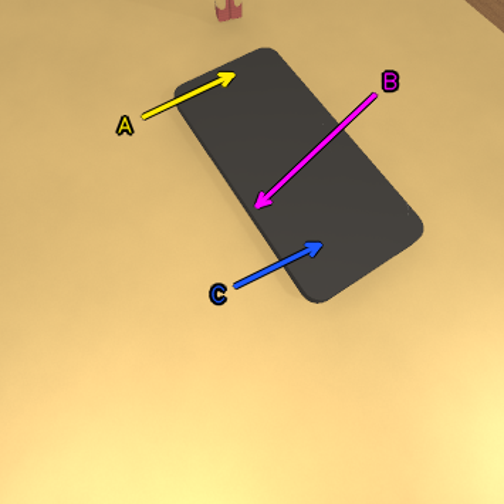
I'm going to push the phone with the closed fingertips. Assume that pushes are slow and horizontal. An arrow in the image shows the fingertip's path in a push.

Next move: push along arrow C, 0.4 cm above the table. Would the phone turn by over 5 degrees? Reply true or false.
true
